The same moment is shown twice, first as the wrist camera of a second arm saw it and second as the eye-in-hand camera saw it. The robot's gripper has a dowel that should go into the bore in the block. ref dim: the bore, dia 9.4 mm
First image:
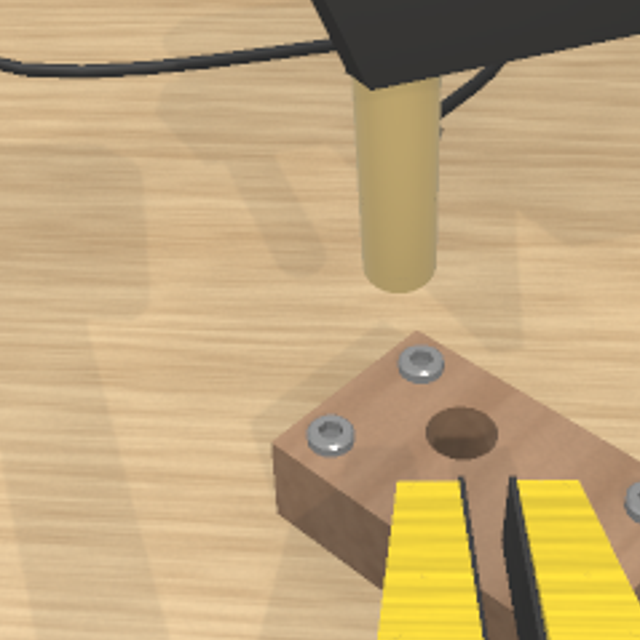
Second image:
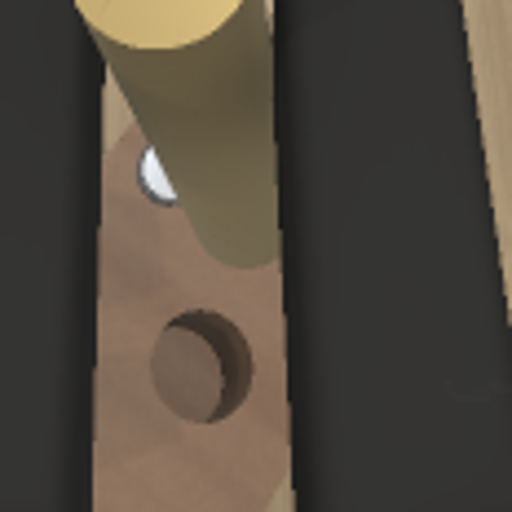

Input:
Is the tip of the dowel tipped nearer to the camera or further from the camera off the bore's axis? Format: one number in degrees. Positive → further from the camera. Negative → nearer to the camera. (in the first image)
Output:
15.9
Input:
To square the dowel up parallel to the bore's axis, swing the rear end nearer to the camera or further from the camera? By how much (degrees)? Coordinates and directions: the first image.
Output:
further, 15.9°
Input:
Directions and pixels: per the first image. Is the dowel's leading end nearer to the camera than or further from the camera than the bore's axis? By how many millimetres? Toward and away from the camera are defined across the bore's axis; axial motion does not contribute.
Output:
nearer, 2 mm
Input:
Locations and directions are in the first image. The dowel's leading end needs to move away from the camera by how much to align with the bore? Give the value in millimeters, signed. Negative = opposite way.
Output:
2
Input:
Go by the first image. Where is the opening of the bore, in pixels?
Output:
(461, 432)
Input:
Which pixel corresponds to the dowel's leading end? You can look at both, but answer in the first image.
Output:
(399, 262)
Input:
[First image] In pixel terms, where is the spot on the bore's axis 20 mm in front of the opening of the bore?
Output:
(468, 318)
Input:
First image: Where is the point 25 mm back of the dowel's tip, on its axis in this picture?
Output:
(397, 118)
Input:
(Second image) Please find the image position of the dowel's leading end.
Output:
(245, 211)
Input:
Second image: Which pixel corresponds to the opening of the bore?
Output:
(202, 365)
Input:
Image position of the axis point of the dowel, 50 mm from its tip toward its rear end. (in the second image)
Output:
(190, 47)
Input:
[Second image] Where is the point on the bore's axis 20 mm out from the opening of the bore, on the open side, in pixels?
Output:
(251, 340)
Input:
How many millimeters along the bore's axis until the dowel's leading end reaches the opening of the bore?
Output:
30 mm
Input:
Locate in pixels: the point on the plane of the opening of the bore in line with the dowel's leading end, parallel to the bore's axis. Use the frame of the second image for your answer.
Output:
(173, 269)
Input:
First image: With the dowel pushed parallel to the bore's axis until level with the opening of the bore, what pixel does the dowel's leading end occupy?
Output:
(397, 442)
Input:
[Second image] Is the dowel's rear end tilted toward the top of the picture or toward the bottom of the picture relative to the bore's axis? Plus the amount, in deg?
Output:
down, 0.5°
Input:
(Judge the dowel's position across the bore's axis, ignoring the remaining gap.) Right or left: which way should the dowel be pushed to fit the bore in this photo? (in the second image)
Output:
It should be pushed to the right.
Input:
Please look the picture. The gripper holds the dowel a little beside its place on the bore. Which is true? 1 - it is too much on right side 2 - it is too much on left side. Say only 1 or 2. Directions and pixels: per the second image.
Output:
2
